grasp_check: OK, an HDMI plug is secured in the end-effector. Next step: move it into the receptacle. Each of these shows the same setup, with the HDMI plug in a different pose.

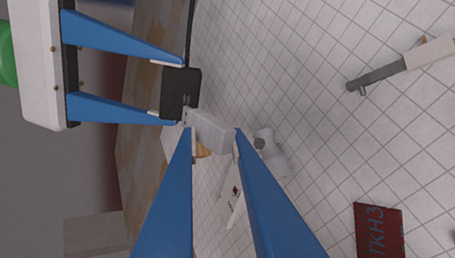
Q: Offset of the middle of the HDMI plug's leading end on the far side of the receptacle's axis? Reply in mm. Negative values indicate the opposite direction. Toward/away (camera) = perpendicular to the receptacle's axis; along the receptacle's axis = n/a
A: 1
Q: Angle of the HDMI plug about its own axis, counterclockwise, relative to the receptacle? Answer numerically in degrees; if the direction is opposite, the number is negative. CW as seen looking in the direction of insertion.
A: -0.2
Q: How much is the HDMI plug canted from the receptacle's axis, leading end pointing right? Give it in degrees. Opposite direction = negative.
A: -32.4
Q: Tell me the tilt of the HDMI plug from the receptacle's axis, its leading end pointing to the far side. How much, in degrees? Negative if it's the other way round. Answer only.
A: -6.8
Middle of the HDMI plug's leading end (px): [184, 115]
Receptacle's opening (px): [186, 103]
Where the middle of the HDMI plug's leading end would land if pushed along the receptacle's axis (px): [184, 104]
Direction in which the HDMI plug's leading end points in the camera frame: [-0.55, -0.40, 0.73]
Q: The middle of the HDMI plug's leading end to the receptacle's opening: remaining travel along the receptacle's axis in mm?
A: Can't tell exactly from this far: roughly 11 to 32 mm. A closer look would settle it.

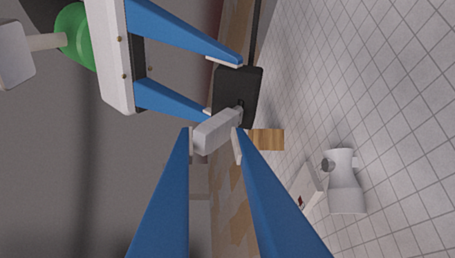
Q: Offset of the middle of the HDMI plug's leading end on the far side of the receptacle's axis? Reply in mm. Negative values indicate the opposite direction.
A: 3
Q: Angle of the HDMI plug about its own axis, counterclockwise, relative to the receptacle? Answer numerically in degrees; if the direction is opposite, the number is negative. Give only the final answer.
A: 0.0
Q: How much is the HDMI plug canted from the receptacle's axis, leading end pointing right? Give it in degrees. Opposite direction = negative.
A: 20.8
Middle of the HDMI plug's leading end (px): [239, 115]
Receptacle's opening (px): [240, 109]
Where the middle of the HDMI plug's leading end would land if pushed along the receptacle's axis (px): [240, 114]
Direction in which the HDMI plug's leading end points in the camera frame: [0.65, -0.40, 0.65]
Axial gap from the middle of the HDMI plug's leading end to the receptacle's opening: 2 mm

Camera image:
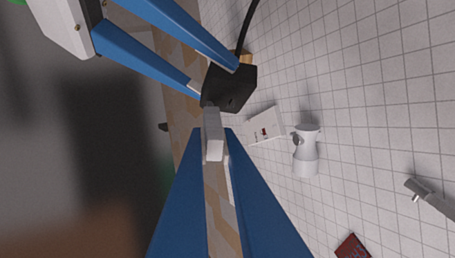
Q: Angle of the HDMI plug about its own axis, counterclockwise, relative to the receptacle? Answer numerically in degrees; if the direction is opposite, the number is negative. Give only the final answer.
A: 8.6
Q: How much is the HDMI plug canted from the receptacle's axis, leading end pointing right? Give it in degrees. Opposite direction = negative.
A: -7.6
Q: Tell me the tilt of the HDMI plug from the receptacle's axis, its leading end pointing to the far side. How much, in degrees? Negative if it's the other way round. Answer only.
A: 33.3
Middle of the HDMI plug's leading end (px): [209, 110]
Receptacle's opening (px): [231, 104]
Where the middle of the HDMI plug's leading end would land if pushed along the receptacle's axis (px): [210, 102]
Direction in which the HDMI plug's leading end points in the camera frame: [0.01, -0.58, 0.81]
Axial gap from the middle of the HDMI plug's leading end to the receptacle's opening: 6 mm

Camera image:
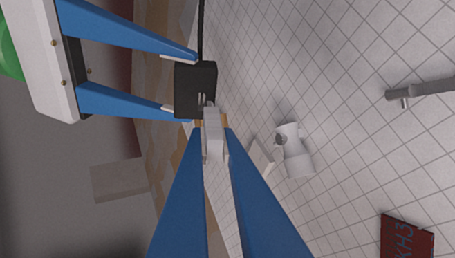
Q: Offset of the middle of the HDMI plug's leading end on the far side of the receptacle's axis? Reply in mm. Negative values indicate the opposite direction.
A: 1
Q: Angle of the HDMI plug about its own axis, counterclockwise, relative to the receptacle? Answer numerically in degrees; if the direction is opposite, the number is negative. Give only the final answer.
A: 1.6
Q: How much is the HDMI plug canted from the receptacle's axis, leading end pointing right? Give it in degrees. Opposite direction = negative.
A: 0.0
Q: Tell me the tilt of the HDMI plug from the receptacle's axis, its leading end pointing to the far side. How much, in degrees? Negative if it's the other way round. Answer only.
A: 0.0
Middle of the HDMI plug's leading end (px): [209, 110]
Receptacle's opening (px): [201, 102]
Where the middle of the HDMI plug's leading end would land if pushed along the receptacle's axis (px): [208, 102]
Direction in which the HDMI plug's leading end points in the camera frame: [0.01, -0.58, 0.81]
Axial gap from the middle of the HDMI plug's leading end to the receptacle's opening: 10 mm

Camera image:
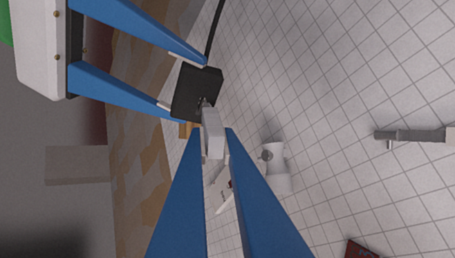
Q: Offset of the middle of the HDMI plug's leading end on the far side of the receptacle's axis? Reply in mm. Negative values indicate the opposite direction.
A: -1
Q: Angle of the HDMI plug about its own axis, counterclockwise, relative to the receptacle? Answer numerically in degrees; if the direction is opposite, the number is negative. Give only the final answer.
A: 14.3
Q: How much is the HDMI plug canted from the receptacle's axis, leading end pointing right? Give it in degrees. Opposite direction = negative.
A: -3.0
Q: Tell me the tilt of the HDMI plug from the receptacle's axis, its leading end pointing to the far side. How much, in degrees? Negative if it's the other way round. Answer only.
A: 4.0
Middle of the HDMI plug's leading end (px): [207, 112]
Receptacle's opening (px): [201, 106]
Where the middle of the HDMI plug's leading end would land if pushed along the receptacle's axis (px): [206, 104]
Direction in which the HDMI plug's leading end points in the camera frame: [-0.04, -0.52, 0.85]
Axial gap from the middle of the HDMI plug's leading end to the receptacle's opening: 10 mm

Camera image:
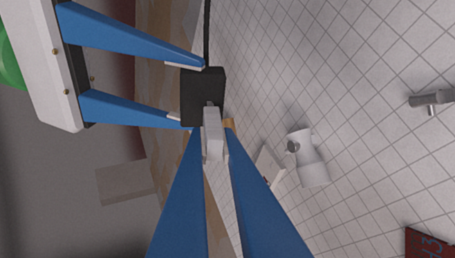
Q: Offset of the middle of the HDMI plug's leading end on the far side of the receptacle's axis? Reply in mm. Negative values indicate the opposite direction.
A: 0
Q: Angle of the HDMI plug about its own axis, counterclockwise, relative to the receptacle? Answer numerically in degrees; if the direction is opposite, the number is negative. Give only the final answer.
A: 0.0
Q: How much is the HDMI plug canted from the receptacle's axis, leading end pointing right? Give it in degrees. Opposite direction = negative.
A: 0.0
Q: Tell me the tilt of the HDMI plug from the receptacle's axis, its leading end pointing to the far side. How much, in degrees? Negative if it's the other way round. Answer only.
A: 0.0
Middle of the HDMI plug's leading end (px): [209, 110]
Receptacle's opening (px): [209, 109]
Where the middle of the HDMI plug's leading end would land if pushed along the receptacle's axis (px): [209, 109]
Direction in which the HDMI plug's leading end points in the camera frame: [0.01, -0.58, 0.81]
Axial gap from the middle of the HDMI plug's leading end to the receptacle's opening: 0 mm
